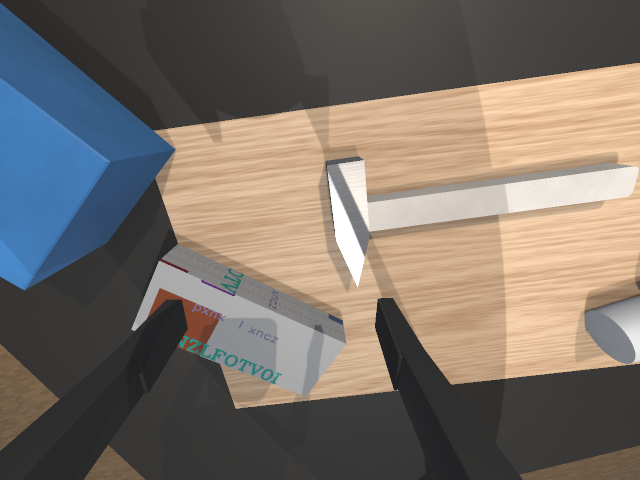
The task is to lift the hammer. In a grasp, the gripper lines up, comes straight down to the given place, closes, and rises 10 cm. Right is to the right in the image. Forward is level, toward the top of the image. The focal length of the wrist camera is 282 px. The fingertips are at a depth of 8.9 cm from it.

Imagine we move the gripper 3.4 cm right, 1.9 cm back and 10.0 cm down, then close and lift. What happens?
It's held firmly, and lifts cleanly.

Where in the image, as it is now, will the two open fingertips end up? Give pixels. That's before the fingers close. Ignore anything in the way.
[303, 244] and [393, 244]

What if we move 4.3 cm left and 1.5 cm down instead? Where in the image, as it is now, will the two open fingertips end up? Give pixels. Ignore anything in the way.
[81, 290] and [250, 289]

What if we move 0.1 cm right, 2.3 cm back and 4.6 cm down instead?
[235, 294] and [355, 293]

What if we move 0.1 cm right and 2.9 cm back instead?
[202, 381] and [371, 378]

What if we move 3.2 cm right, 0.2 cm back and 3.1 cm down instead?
[294, 270] and [435, 270]
